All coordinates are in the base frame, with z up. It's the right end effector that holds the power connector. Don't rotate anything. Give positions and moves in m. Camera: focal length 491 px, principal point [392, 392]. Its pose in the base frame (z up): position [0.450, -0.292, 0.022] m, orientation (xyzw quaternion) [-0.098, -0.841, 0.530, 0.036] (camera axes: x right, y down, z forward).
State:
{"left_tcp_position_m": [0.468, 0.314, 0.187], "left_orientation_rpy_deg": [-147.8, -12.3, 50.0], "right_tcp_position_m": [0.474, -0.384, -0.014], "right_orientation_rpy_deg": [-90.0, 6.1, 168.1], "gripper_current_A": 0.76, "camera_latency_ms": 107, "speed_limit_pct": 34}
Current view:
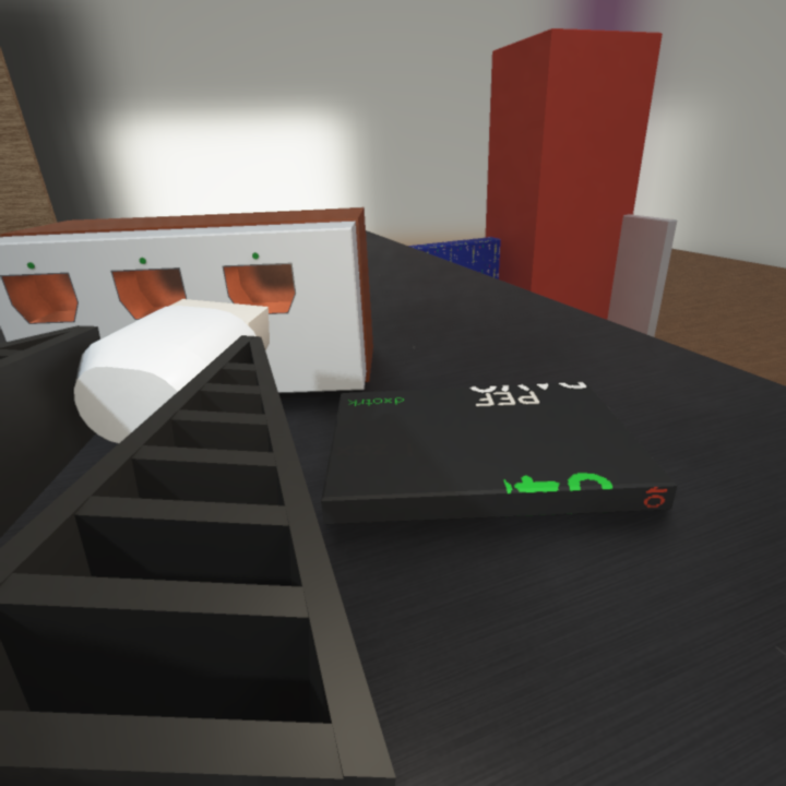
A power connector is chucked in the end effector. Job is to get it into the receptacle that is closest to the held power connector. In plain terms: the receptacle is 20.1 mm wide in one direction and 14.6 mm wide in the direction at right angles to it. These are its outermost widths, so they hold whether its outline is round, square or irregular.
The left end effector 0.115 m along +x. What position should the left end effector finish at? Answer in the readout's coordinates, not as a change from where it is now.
[0.583, 0.314, 0.187]
